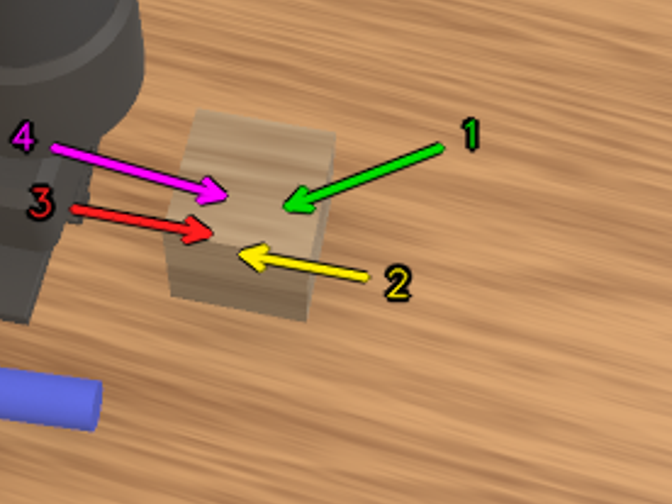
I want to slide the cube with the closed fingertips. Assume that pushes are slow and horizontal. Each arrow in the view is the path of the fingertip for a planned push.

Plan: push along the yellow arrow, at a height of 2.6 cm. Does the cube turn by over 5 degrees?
Yes
